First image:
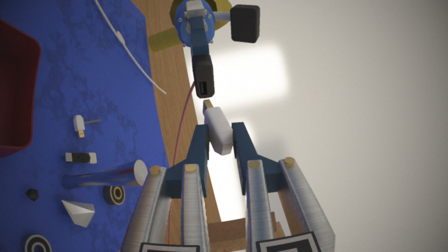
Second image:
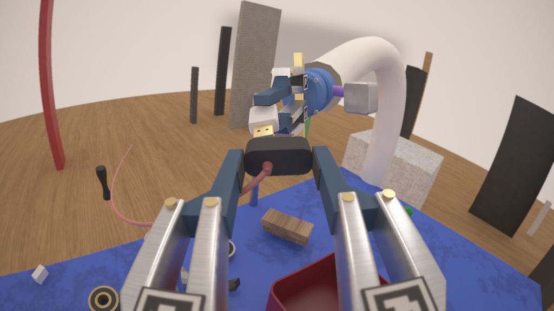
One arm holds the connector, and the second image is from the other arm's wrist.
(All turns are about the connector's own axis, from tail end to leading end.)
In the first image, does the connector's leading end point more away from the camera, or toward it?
Away
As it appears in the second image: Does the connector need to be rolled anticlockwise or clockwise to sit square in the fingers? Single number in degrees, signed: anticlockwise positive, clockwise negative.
-9
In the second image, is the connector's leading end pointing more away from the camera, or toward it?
Toward
